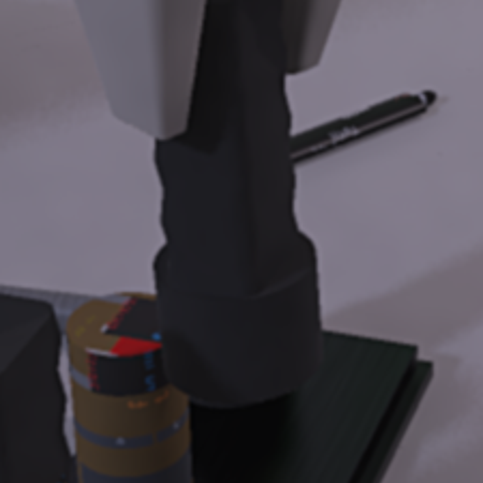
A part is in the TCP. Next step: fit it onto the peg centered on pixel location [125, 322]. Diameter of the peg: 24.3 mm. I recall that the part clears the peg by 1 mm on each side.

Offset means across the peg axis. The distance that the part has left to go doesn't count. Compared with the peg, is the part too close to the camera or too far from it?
Too close
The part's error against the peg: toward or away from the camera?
Toward
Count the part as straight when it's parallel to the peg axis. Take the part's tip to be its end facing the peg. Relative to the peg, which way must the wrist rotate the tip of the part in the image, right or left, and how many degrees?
Left, 2.7 degrees
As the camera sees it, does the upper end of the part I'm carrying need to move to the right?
Yes
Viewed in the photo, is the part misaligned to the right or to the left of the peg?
Right
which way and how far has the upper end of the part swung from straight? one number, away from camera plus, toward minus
+1.5°
